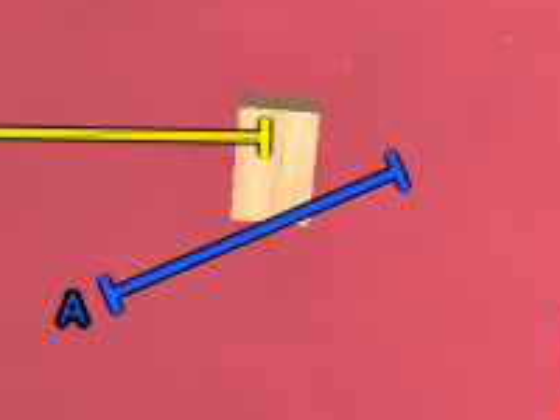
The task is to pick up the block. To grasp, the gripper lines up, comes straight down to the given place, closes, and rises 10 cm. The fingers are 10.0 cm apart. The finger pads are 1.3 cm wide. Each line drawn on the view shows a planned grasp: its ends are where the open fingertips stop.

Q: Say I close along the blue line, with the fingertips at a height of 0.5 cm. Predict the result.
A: A finger catches its edge, and pushes it aside.
